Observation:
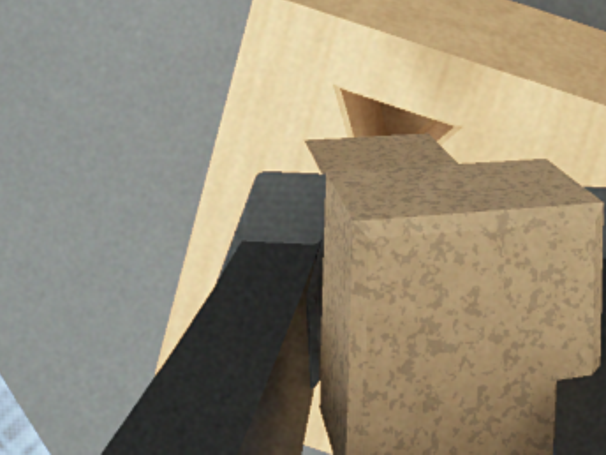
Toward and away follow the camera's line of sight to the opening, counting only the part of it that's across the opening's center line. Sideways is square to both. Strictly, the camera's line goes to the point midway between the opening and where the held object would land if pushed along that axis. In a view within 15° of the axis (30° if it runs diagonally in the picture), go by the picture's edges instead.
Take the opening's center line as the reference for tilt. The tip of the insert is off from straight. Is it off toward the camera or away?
away
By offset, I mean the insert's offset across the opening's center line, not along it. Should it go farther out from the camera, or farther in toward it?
Farther out from the camera, 3.3 mm.
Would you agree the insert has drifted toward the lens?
Yes
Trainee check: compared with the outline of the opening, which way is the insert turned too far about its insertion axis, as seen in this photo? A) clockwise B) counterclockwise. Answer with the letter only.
B
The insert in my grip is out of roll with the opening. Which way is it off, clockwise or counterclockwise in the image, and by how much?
Counterclockwise, by 14°.
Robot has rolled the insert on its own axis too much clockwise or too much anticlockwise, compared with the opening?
anticlockwise
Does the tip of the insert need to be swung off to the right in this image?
Yes.
